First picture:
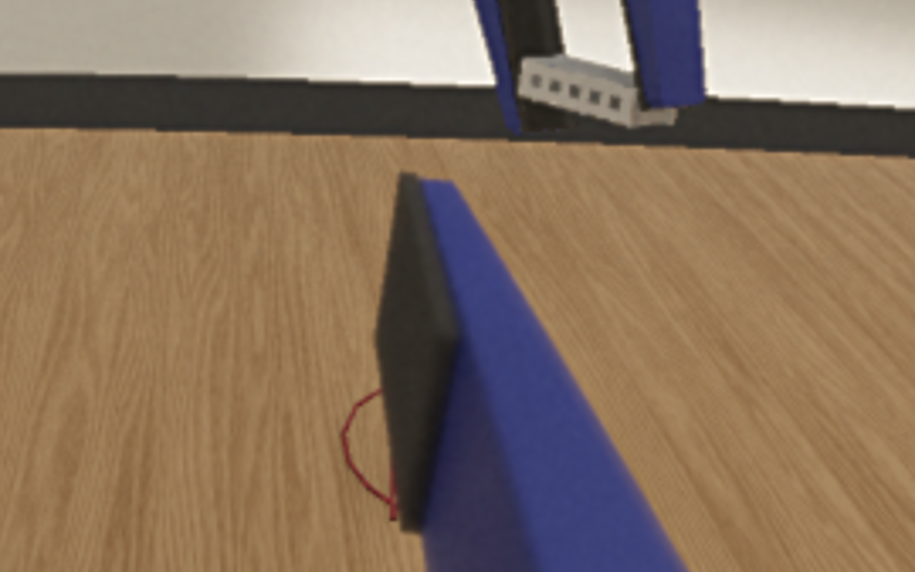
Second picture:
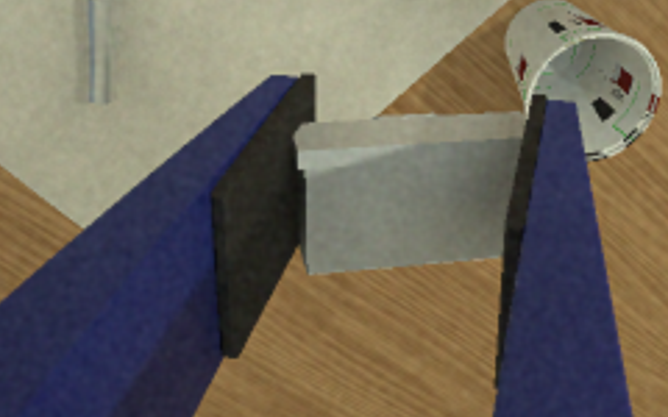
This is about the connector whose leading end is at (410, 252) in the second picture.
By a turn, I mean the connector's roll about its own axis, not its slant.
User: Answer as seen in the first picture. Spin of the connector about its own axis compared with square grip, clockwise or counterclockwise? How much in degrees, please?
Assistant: Clockwise, 22.6°

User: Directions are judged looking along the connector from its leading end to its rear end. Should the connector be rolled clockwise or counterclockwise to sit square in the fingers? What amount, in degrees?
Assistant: Counterclockwise, 22.6°

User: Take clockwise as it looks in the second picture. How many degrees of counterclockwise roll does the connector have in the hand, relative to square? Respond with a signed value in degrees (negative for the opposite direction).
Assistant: 22.6
